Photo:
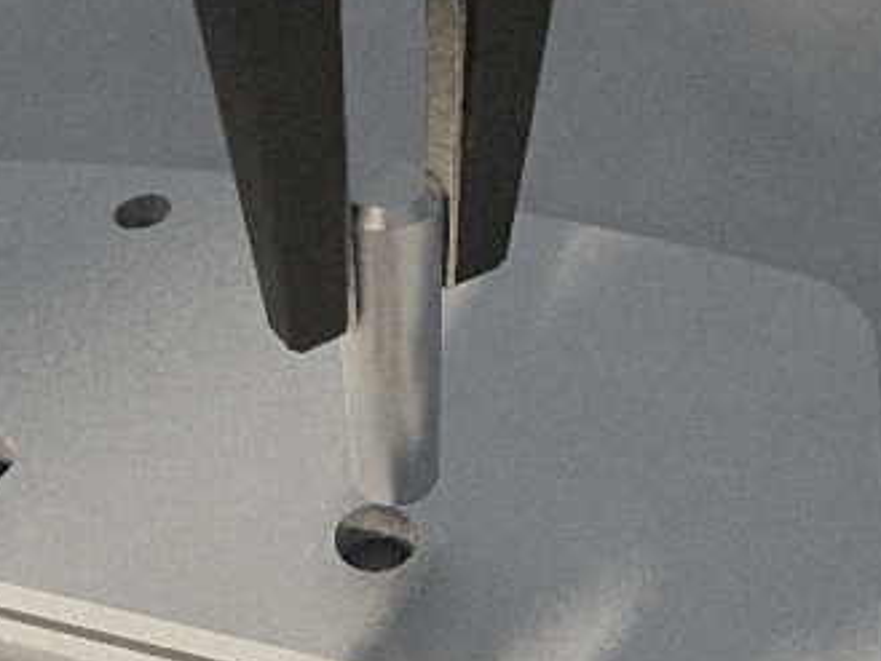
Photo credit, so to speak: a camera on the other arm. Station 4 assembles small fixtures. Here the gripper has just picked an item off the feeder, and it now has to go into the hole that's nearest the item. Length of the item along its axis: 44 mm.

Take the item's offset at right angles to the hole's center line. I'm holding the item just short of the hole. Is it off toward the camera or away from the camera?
It's off away from the camera.

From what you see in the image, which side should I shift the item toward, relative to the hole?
The left

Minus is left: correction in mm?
-2.8 mm

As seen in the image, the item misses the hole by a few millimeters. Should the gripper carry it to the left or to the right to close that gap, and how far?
To the left, 2.8 mm
